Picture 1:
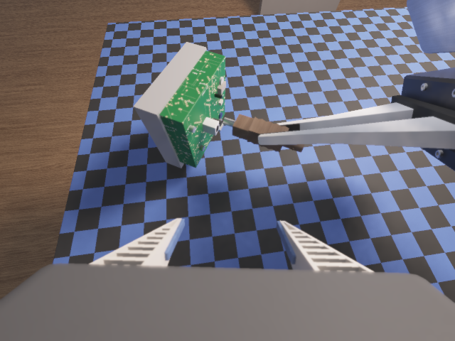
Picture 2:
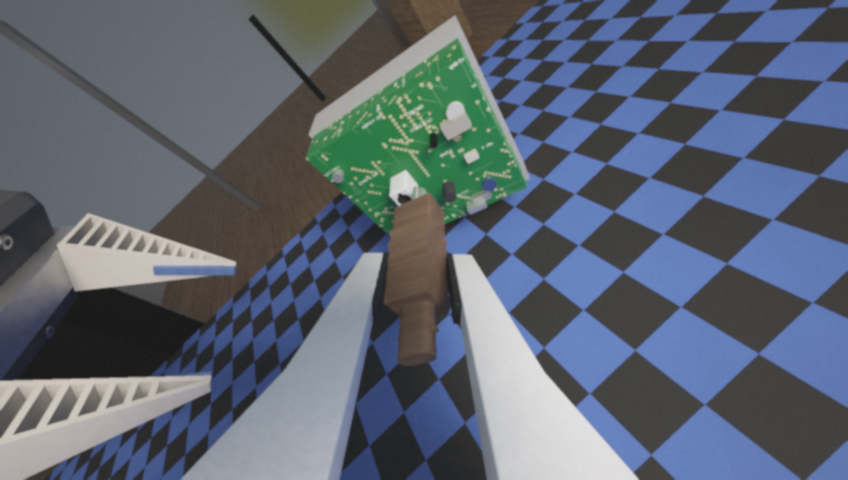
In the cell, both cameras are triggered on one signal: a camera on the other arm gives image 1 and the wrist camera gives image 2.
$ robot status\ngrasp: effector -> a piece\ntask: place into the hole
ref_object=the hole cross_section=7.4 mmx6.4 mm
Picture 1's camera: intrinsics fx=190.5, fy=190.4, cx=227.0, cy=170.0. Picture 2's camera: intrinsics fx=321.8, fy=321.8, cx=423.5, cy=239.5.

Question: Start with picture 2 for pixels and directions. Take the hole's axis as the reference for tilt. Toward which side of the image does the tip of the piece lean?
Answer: Right
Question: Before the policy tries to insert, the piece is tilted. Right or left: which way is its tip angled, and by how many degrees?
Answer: Right, 2 degrees
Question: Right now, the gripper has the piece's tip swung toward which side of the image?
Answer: Right
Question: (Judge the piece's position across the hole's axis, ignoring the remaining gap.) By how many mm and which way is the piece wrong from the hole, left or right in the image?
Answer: 6.8 mm right
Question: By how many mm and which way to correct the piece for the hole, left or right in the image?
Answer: 6.8 mm left
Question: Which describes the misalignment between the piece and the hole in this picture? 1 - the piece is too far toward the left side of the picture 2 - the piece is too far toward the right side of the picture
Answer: 2
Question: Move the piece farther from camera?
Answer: Yes
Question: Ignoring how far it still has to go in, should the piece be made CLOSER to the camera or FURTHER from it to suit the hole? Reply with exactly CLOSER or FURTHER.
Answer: FURTHER
